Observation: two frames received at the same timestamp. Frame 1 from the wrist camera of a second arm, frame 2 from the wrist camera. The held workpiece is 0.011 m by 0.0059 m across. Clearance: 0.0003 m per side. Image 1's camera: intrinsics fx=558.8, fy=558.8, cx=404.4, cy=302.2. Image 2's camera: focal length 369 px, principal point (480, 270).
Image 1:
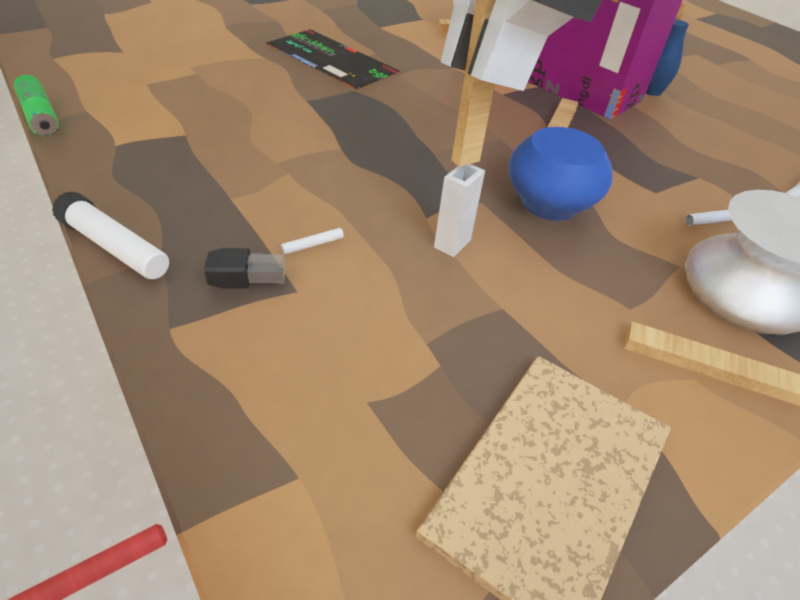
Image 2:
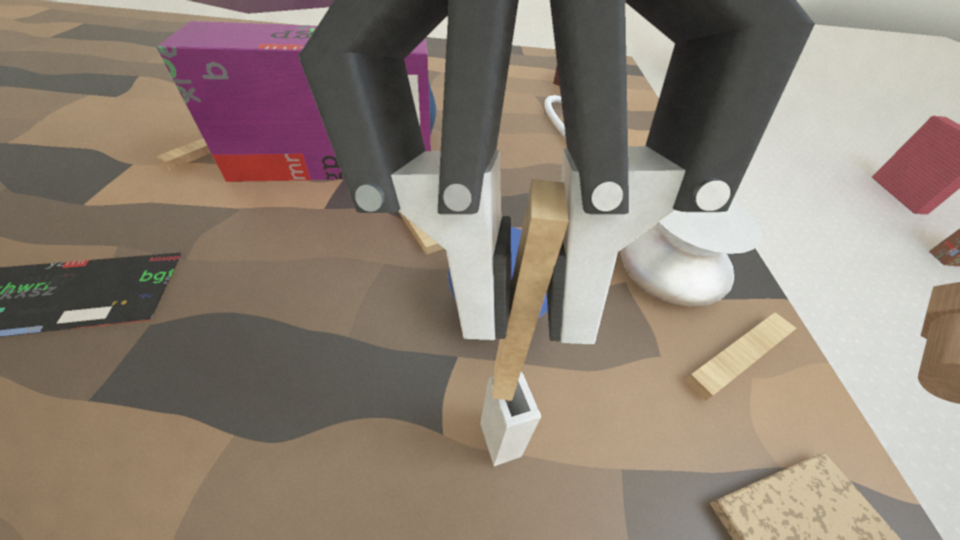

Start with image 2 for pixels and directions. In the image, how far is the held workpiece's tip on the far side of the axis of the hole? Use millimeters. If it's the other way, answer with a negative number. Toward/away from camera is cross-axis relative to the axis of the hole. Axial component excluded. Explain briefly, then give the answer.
Image 2: tip at (503, 382), hole at (514, 396)
Image 1: tip at (465, 160), hole at (465, 173)
Let g be the gap along the axis, d the offset away from image 2's camera, and s the offset to the right in image 2
s ≈ -4.4 mm
In image 2 it looks 2.7 mm out along the axis: 0.43 g + 0.9 d + 0.04 s = 2.7
In image 1 it looks 5.3 mm out along the axis: 0.85 g + 0.26 d - 0.47 s = 5.3
Solving: g = 3.3 mm, d = 1.6 mm
Answer: 1.6

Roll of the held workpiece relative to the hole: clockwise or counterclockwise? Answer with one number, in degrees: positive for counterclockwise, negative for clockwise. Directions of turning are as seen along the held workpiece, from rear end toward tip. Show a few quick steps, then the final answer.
Across its tip, its midline runs from (493, 381) to (512, 383)
Matched to the hole, that would run from (494, 384) to (512, 379)
So it's rolled about 24° clockwise
Answer: -24

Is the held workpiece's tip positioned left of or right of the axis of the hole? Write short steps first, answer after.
Tip at (503, 382), hole at (514, 396)
Gap along the axis ≈ 3.3 mm
Pushed straight in, it lands at (501, 386)
Its miss has a component of 14.4 px left
Scale that way ≈ 3.25 px/mm
Offset = 14.4 / 3.25 = 4.4 mm
Answer: Left

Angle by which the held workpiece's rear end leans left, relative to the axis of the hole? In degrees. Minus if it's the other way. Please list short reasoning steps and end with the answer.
Tip at (503, 382)
50 mm back along its center line: (530, 273)
If it were straight, that would be at (530, 273)
The difference has a component of 0.0 px left
At about 4.84 px/mm, that's 0.0 / 4.84 = 0.0 mm
Its rear end leans asin(0.0 / 50) = 0° that way
Answer: 0

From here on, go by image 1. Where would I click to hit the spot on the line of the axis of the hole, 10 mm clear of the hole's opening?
(468, 152)

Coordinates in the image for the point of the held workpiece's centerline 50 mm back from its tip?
(486, 43)

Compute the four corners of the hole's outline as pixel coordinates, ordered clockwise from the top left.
(451, 175), (465, 164), (478, 170), (464, 181)

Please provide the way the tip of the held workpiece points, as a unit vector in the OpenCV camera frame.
[-0.08, 0.69, 0.72]

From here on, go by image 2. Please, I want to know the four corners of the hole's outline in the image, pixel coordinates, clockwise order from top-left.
(498, 381), (516, 376), (531, 411), (511, 417)

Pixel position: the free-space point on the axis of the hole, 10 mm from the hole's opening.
(518, 381)

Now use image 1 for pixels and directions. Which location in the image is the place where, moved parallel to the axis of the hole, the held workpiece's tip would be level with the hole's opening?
(464, 167)
